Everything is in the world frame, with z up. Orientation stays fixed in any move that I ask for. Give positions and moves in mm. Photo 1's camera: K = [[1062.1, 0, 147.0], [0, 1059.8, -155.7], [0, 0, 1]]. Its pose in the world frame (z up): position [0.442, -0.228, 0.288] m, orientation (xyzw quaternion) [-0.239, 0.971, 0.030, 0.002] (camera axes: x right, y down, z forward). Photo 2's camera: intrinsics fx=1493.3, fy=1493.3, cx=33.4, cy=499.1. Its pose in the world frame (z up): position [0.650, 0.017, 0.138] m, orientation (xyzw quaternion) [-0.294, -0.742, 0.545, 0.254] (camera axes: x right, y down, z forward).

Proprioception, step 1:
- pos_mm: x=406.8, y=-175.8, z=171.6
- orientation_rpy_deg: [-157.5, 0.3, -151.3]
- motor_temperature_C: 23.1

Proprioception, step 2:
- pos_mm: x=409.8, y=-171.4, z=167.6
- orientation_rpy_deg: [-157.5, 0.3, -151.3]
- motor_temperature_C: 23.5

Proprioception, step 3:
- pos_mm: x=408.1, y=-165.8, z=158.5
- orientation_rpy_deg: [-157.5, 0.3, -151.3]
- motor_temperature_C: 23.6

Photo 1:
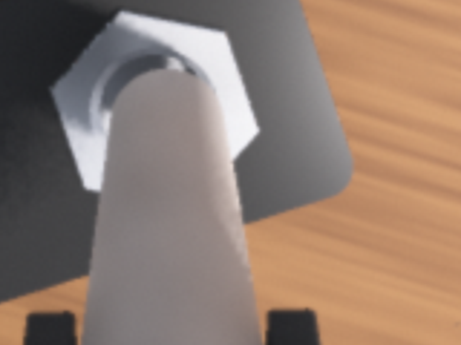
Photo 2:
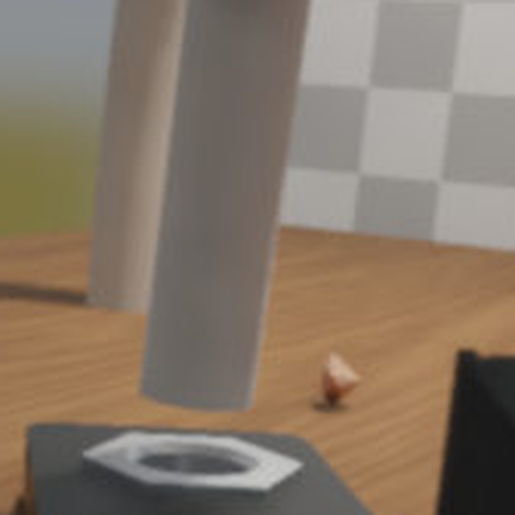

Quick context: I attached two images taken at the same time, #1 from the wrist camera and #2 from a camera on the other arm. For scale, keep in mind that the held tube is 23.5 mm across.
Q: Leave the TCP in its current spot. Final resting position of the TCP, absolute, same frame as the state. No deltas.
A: x=408.1, y=-165.8, z=158.5

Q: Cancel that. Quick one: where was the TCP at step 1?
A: x=406.8, y=-175.8, z=171.6

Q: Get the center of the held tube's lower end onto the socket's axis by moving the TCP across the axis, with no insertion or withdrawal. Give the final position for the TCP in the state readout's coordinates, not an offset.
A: x=410.1, y=-163.6, z=158.5
